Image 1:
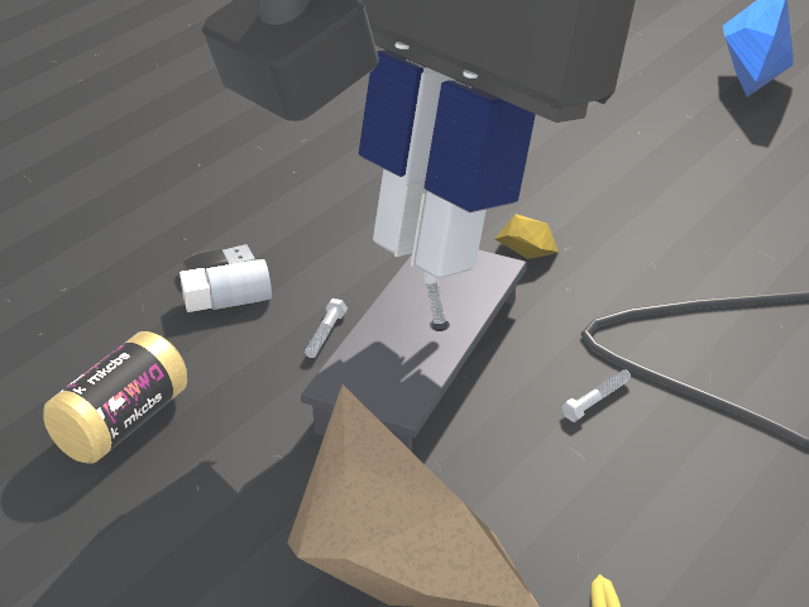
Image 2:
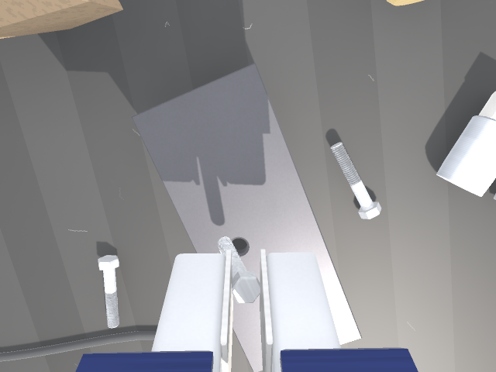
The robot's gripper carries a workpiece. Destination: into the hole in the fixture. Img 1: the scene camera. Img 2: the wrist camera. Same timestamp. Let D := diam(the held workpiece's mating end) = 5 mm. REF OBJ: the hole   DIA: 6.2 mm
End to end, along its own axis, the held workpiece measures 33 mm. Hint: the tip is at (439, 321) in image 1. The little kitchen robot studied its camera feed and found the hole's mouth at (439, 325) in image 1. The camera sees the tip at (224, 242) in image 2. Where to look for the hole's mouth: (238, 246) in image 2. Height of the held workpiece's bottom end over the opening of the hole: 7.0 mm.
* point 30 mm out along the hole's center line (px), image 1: (440, 262)
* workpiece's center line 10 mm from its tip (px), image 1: (435, 298)
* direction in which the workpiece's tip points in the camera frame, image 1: [0.19, 0.89, 0.41]
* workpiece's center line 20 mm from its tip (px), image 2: (236, 269)
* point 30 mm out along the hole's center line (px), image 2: (232, 288)
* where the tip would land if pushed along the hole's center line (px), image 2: (226, 235)
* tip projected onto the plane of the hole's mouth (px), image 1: (439, 335)
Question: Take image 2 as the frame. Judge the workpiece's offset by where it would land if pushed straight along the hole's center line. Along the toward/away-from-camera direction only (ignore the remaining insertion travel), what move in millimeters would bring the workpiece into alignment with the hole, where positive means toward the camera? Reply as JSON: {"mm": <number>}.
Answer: {"mm": -3.4}
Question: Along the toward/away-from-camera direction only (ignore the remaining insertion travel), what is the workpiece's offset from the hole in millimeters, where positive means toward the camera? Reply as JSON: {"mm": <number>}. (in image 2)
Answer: {"mm": 3.4}
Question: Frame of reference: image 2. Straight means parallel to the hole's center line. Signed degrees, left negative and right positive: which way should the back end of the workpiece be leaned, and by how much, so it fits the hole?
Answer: -16°
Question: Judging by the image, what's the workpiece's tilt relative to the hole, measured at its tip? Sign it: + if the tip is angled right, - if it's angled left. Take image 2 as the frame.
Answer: -16°
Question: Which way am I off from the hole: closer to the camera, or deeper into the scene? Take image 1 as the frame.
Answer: Closer to the camera.
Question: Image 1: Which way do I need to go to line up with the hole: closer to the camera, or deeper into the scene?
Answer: Deeper into the scene.
